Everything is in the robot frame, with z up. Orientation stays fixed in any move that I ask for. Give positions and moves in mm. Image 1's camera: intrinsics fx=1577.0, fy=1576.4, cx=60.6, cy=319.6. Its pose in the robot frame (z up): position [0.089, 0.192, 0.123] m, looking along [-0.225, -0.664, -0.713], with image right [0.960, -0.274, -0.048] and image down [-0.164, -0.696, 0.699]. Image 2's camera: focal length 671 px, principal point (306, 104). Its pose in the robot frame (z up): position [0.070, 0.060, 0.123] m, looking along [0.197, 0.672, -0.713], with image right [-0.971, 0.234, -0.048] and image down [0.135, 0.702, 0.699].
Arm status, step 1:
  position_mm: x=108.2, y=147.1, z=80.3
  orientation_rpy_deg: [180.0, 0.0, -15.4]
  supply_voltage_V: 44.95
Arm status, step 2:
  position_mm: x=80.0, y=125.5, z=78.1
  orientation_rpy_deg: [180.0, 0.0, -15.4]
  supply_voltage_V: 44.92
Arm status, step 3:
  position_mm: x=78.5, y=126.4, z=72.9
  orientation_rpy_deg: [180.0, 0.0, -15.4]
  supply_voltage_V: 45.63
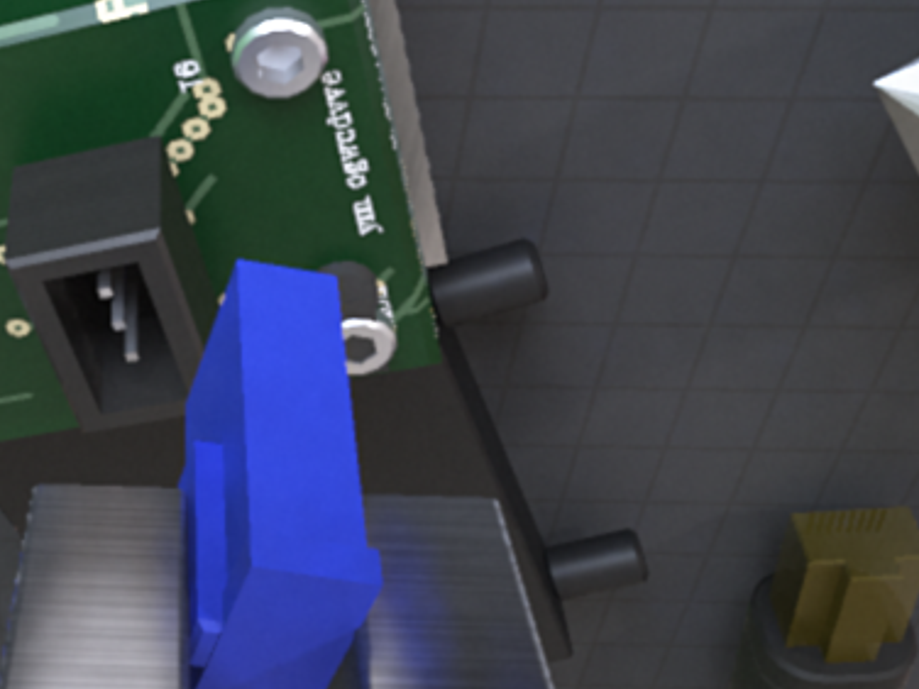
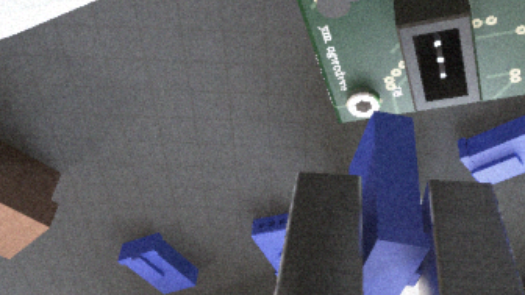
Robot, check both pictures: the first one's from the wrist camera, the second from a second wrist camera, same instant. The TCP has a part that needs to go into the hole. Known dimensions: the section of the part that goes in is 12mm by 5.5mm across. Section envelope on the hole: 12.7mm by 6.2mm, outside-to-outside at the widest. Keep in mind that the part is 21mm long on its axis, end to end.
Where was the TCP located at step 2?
x=80.0, y=125.5, z=78.1
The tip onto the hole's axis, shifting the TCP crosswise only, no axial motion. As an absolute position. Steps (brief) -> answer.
Now at x=78.5, y=126.4, z=72.9
Move by x=-9.7, y=-5.5, z=0.0
x: 78.5 - 9.7 = 68.8
y: 126.4 - 5.5 = 120.9
z: 72.9 + 0.0 = 72.9
So: x=68.8, y=120.9, z=72.9
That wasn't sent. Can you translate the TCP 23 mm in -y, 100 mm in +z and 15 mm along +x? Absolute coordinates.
x=93.5, y=103.4, z=172.9
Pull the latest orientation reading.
[180.0, 0.0, -15.4]
